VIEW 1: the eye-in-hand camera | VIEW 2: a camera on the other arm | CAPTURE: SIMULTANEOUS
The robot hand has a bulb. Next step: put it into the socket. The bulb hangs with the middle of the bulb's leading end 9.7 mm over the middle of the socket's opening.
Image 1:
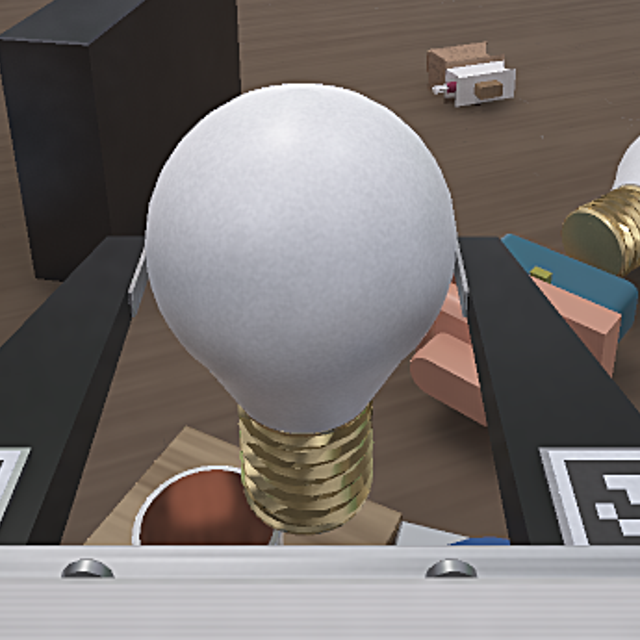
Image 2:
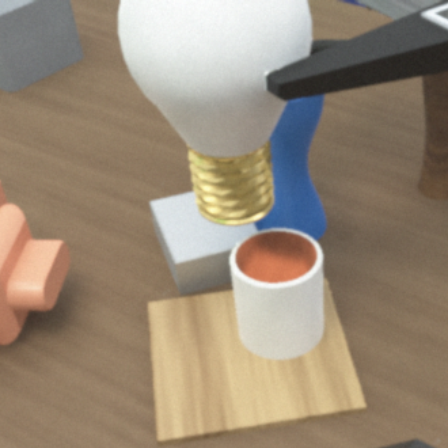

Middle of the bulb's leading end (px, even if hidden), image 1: [307, 482]
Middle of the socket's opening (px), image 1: [207, 523]
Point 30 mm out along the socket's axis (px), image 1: [198, 408]
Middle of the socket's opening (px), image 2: [276, 256]
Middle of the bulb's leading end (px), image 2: [235, 204]
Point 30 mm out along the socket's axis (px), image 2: [270, 177]
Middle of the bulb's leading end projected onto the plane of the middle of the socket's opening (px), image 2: [238, 228]
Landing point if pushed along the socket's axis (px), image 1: [308, 517]
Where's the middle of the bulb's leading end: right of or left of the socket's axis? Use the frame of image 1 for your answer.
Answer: Right
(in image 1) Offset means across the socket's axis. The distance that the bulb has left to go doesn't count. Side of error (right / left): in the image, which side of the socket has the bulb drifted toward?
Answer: Right
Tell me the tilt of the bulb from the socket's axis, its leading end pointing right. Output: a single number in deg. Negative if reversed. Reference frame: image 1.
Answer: 0
